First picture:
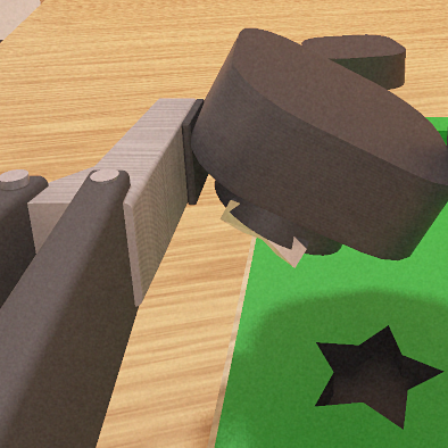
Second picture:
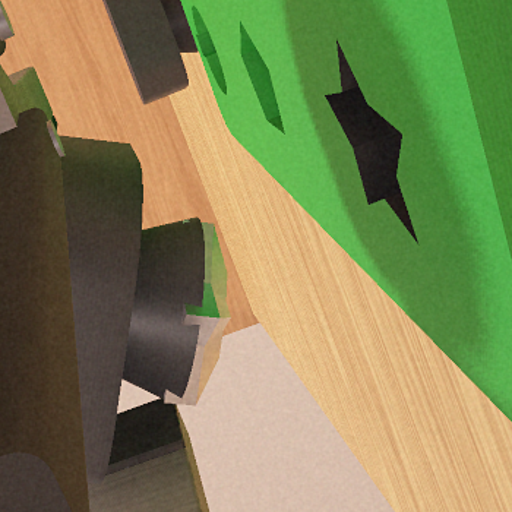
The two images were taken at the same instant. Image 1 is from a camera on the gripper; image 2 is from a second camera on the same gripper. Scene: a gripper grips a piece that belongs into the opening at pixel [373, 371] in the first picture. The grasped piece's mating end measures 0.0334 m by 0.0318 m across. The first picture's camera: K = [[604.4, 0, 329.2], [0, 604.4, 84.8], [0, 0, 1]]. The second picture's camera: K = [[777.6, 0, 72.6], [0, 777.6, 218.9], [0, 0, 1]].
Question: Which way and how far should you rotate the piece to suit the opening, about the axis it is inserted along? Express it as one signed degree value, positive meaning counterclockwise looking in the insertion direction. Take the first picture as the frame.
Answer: -4°
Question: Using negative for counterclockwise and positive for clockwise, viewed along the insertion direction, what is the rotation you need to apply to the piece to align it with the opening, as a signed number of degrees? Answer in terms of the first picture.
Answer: +4°
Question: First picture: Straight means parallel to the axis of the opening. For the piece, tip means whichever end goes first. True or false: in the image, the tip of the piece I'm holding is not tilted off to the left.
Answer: False
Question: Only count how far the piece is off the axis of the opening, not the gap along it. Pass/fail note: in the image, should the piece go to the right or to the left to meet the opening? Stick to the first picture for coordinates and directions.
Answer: To the right
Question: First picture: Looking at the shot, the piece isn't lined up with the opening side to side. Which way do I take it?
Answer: Right
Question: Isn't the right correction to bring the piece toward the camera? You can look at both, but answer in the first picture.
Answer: Yes
